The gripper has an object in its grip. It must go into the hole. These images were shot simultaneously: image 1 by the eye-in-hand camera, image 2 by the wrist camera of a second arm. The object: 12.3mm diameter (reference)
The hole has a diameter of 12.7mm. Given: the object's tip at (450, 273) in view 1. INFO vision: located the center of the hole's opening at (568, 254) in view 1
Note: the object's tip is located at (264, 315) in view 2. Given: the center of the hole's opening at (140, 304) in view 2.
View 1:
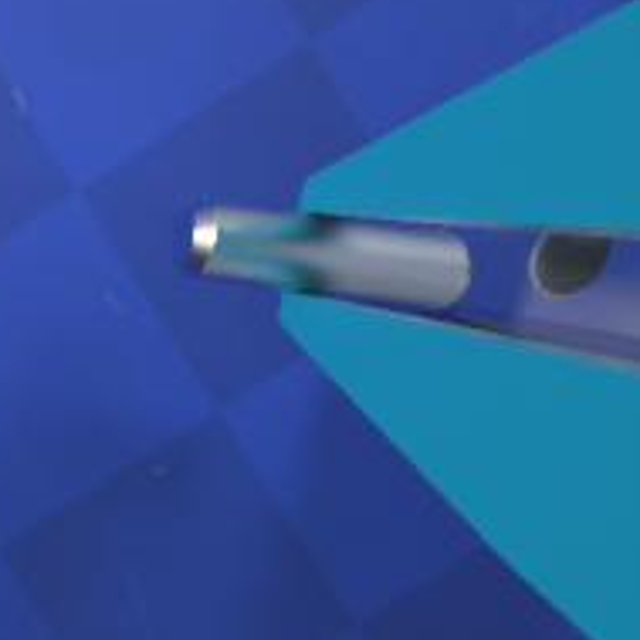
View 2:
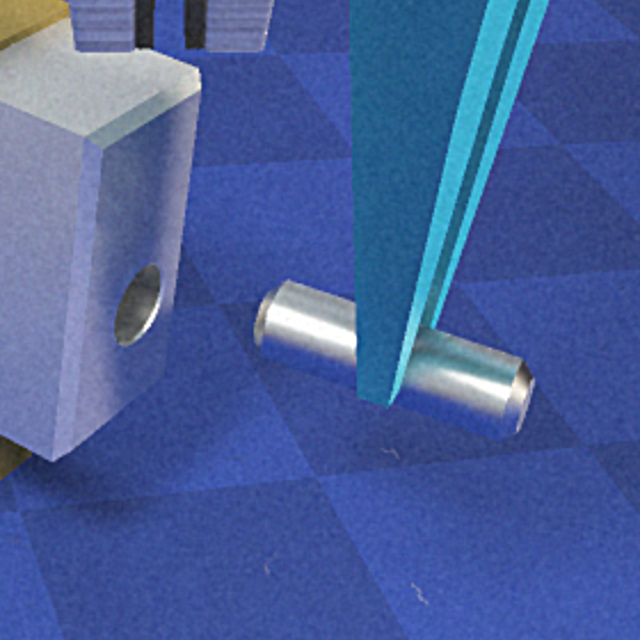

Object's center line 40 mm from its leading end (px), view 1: (184, 235)
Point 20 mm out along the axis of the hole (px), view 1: (441, 215)
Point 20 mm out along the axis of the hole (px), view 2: (252, 357)
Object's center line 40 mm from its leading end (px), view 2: (523, 404)
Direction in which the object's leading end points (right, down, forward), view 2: [-0.90, -0.27, 0.35]
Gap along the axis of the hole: 17 mm
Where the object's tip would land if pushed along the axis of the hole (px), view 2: (170, 272)
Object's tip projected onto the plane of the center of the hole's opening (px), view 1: (559, 307)
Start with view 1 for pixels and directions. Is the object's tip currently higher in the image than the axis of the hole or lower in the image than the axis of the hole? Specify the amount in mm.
Lower, 8 mm
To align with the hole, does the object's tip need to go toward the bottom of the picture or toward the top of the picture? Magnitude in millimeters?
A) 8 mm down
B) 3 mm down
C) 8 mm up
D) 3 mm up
C
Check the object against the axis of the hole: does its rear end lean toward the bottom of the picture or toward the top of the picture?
Down
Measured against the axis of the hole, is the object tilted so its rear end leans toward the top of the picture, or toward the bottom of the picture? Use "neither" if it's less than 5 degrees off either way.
Down
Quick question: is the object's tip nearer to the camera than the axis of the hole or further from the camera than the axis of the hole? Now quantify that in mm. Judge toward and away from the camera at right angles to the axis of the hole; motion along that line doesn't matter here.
Nearer, 3 mm
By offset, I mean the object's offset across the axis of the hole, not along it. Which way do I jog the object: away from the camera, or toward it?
away
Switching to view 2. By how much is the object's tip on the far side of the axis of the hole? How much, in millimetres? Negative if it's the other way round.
5
